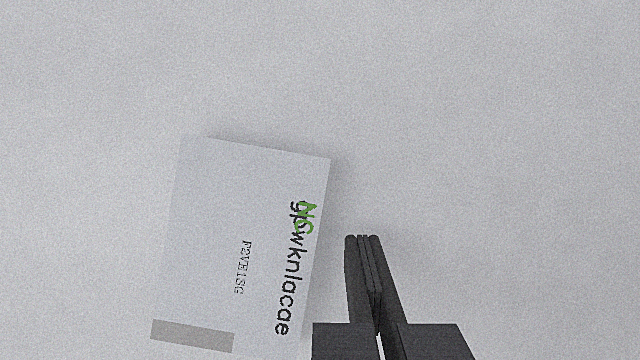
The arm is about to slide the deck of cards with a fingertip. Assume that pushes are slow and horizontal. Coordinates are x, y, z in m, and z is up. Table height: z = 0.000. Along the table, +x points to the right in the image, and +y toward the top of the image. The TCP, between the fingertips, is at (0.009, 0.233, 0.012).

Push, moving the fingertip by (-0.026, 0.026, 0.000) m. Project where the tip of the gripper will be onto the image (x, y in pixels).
(295, 189)

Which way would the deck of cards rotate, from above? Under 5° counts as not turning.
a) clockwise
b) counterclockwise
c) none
b
